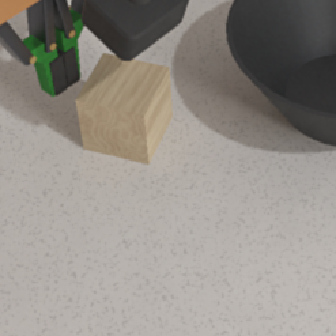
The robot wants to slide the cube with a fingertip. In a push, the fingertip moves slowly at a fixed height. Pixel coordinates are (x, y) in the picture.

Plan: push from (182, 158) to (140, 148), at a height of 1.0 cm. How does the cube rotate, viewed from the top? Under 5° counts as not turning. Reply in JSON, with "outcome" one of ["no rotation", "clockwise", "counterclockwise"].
{"outcome": "clockwise"}
